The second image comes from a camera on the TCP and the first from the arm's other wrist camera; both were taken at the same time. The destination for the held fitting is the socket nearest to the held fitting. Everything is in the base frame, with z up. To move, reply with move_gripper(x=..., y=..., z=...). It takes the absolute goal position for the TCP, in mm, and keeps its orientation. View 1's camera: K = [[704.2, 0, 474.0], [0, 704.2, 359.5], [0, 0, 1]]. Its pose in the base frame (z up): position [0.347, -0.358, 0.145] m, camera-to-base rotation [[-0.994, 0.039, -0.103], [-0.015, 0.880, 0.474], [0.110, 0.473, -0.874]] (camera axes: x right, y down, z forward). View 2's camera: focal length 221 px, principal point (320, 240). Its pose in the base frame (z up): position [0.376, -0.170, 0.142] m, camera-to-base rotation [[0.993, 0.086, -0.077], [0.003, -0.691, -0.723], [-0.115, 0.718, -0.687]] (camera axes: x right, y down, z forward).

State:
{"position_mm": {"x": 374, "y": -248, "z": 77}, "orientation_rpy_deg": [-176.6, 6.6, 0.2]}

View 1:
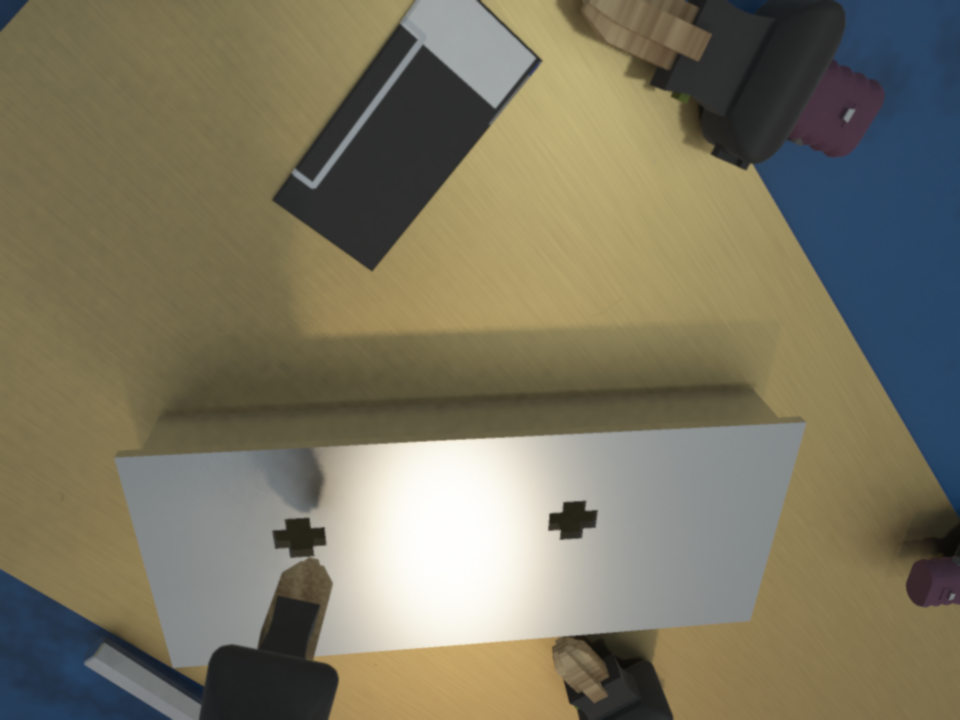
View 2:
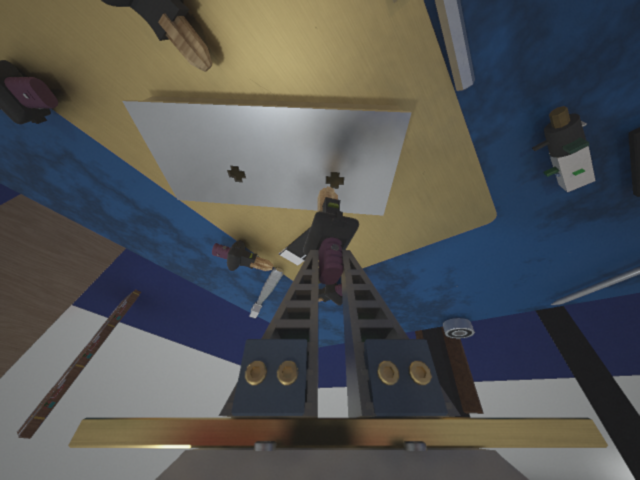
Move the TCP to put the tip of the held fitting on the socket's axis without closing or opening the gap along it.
move_gripper(x=378, y=-247, z=77)
